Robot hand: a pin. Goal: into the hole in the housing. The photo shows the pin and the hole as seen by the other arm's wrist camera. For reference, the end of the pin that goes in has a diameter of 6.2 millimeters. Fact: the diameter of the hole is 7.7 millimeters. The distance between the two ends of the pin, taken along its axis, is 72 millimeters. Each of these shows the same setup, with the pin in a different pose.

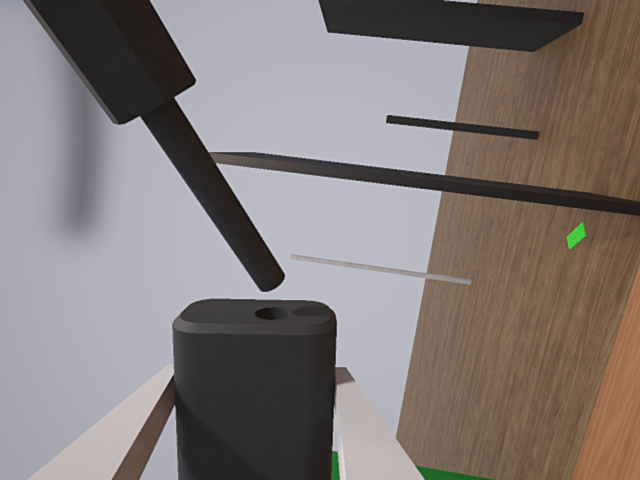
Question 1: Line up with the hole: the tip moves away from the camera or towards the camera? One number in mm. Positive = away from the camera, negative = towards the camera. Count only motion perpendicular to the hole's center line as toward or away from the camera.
1.3

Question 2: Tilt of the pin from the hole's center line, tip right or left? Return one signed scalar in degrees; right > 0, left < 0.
28

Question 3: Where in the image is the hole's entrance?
(272, 313)

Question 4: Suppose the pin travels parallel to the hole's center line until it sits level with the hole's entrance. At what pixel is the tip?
(271, 315)

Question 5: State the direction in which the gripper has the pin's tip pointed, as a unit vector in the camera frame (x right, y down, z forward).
[0.41, 0.77, 0.49]

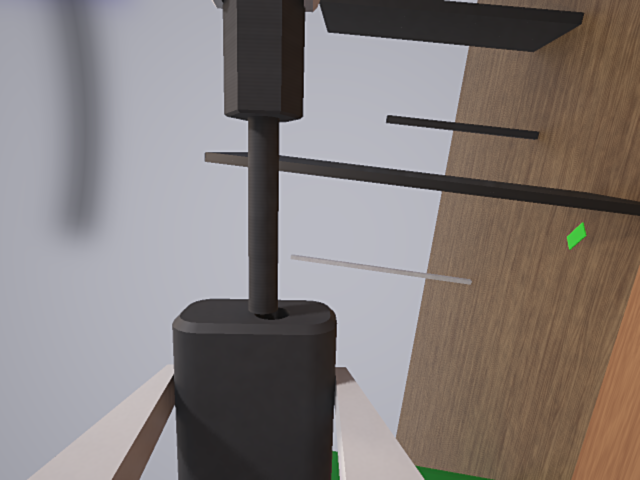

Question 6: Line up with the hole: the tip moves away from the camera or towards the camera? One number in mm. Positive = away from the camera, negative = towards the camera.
0.3

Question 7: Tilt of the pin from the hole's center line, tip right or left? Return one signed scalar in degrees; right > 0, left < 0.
0

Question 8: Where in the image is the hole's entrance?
(272, 313)

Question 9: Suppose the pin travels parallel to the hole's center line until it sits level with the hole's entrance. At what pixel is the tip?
(263, 313)

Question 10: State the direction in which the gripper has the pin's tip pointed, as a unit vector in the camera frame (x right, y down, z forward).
[-0.03, 0.99, 0.17]

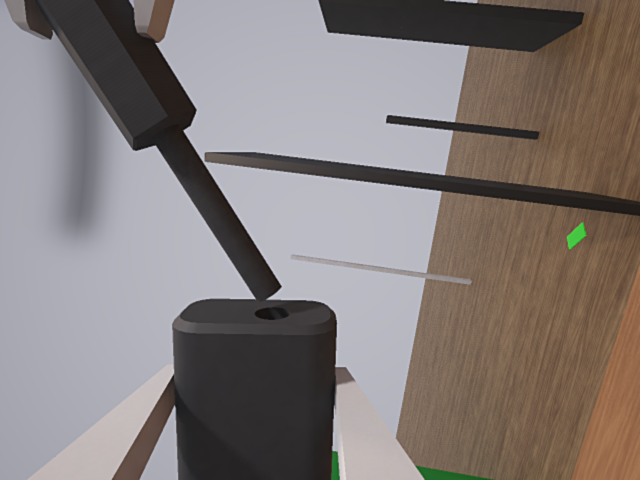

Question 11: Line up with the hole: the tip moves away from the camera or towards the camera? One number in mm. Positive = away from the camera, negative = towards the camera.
-1.5

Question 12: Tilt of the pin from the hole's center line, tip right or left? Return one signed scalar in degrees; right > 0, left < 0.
32

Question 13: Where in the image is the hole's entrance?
(272, 313)

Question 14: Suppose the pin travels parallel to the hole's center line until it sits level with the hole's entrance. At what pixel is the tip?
(269, 310)

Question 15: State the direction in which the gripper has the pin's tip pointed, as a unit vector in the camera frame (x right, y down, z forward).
[0.51, 0.85, 0.17]

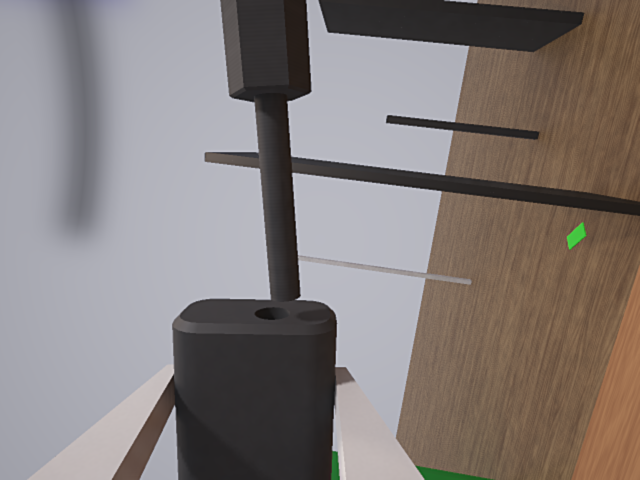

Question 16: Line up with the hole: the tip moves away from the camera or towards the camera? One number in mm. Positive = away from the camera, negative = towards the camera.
3.5

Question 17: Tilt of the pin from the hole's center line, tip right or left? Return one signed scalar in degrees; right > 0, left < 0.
5

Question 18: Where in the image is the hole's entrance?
(272, 313)

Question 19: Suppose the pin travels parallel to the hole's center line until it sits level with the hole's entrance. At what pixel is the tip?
(285, 319)

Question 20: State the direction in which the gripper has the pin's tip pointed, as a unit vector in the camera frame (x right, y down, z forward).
[0.06, 0.98, 0.17]

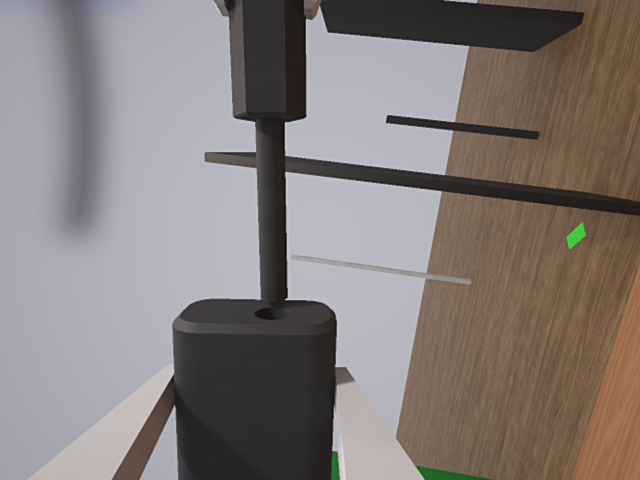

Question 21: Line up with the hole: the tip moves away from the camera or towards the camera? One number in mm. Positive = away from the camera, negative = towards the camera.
-5.6

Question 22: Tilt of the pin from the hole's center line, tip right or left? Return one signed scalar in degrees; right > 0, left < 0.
2

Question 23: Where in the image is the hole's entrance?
(272, 313)

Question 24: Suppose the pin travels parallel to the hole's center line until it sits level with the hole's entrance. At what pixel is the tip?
(274, 304)

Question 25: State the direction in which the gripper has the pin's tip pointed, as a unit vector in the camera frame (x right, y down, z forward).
[0.00, 0.98, 0.18]

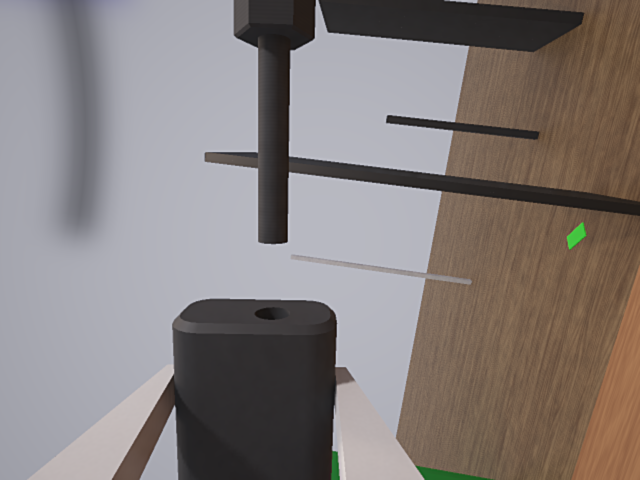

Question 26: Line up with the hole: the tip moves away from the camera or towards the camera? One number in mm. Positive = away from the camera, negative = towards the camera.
0.0

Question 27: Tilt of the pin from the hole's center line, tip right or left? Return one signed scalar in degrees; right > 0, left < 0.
0

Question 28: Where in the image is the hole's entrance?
(272, 313)

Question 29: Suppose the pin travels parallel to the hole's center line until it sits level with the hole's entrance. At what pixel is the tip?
(272, 313)

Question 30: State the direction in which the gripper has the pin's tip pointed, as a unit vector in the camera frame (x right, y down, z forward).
[-0.03, 0.99, 0.17]

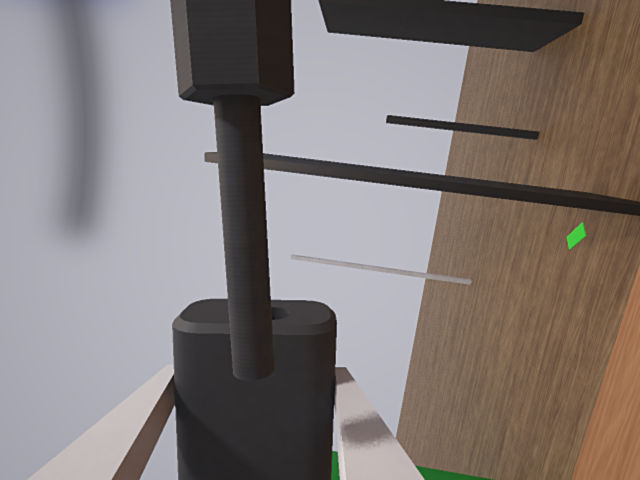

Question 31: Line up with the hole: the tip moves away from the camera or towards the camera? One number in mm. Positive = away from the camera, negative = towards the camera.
25.0

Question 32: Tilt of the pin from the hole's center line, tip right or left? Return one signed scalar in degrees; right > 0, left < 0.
3

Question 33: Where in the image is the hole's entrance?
(272, 313)

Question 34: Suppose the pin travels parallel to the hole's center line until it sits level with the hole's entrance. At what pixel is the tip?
(253, 371)

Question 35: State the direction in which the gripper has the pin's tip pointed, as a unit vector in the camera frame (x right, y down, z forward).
[0.03, 0.98, 0.17]

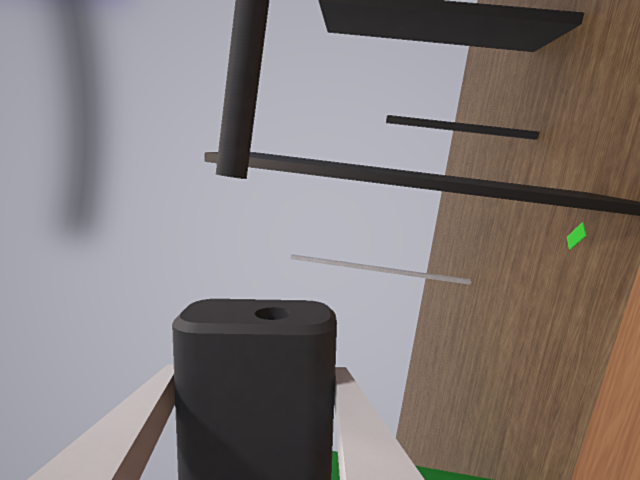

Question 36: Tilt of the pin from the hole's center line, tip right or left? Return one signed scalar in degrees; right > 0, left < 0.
-7

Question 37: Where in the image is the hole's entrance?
(272, 313)

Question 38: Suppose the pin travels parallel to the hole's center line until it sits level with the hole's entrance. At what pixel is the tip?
(232, 312)

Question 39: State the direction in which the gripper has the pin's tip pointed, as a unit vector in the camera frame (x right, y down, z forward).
[-0.16, 0.97, 0.17]
